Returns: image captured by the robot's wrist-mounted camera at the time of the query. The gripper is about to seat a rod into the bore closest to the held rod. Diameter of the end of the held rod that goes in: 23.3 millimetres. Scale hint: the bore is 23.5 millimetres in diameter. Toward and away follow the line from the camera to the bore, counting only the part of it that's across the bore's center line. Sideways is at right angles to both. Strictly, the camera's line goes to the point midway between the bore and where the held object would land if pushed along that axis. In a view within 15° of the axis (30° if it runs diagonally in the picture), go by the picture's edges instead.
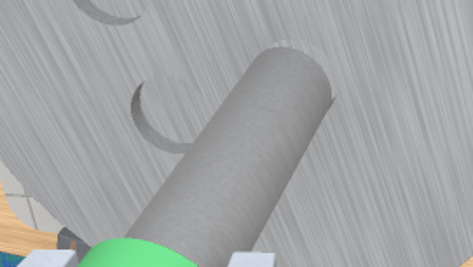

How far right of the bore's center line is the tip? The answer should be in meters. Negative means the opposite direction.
-0.001

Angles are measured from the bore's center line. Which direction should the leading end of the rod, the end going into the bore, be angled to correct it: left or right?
left

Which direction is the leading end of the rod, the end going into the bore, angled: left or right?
right

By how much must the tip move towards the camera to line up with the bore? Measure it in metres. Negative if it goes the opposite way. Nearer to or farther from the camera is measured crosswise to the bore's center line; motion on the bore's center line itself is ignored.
-0.001

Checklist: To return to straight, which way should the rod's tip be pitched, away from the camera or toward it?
The tip should be pitched 13.9° away from the camera.

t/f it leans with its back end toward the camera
false

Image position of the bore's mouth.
[295, 82]

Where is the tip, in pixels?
[292, 83]

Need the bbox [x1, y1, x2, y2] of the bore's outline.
[253, 39, 337, 121]

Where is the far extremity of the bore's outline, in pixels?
[277, 116]

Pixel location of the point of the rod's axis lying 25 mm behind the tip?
[260, 134]

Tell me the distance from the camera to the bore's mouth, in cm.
21.5 cm

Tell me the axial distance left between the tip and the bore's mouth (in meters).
0.004

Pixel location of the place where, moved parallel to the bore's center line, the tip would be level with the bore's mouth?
[295, 78]
